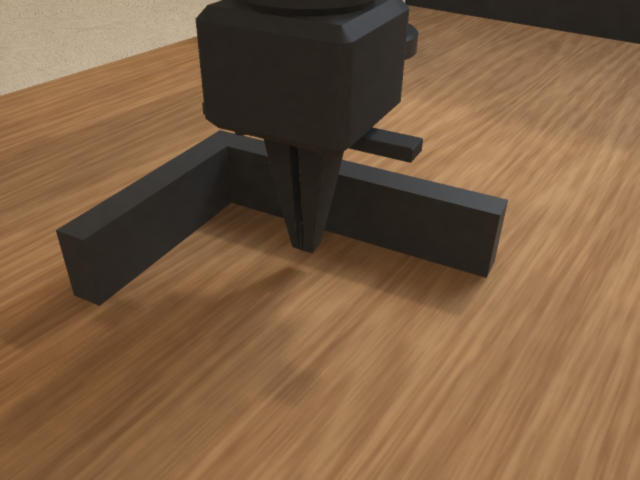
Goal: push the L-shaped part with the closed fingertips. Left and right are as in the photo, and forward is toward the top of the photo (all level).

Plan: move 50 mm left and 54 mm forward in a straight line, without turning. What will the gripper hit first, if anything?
The L-shaped part
